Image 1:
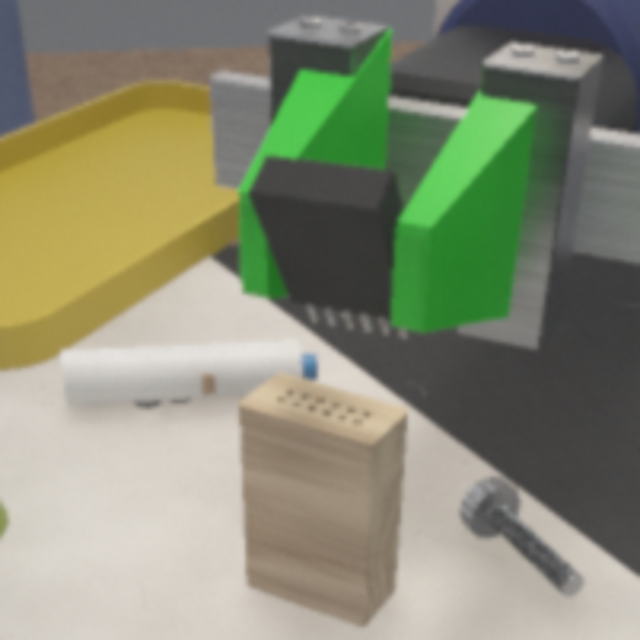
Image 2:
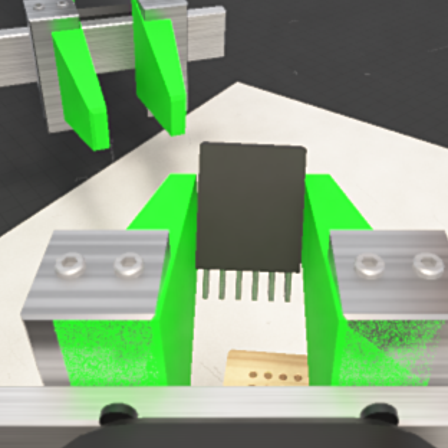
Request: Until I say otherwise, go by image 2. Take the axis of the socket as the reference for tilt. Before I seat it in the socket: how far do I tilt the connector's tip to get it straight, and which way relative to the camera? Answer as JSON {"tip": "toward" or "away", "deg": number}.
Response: {"tip": "away", "deg": 30}

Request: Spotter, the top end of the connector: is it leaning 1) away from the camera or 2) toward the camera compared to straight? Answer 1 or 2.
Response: 1

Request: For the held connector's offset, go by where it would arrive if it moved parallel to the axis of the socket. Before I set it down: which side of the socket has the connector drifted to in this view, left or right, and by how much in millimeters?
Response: Left, 10.2 millimeters

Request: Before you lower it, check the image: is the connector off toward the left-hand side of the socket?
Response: Yes

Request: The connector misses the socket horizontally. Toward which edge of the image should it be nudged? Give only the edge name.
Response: right

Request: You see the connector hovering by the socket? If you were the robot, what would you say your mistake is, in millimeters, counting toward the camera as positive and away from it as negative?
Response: -4.9 mm

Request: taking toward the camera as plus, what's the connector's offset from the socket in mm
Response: -4.9 mm

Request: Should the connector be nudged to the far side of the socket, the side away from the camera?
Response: No
